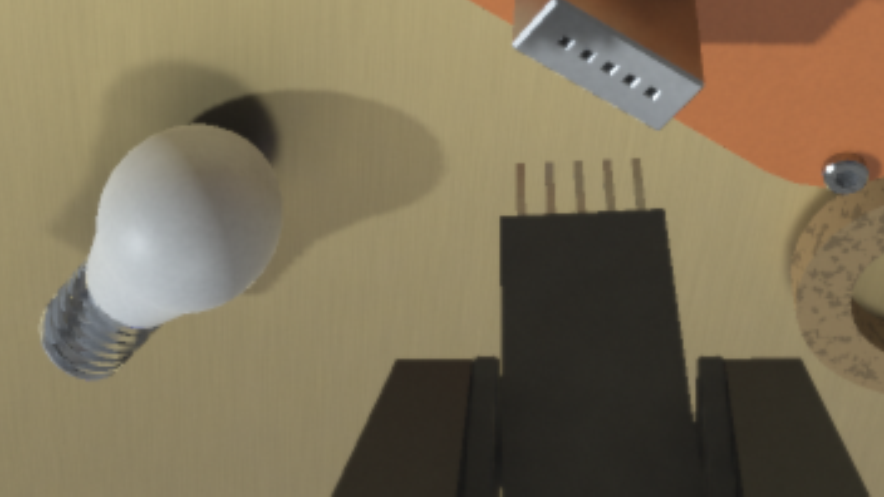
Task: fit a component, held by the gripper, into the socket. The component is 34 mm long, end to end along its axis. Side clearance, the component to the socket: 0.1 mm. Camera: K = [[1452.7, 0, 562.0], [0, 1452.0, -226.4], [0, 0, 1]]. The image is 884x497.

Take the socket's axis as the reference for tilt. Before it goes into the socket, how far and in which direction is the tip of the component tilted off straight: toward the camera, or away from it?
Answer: 2° toward the camera
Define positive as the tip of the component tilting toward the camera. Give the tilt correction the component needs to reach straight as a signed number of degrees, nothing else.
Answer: -2
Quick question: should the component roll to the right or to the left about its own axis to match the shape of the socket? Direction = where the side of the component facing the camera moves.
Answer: Right
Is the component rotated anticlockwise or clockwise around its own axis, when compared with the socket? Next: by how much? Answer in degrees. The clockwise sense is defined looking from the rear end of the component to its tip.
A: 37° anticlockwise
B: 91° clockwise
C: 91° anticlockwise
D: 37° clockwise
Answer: A
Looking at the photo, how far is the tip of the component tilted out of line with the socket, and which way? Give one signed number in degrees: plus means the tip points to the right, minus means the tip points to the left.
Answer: -3°
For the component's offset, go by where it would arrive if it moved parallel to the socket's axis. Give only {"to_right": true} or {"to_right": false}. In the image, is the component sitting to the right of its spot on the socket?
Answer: {"to_right": false}
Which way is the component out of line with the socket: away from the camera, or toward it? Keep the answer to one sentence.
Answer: It is out of line away from the camera.
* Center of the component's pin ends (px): [577, 163]
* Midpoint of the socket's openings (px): [609, 68]
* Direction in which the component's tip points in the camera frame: [-0.04, -0.51, 0.86]
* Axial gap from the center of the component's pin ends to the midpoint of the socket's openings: 11 mm
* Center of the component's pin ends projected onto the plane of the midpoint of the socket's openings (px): [578, 80]
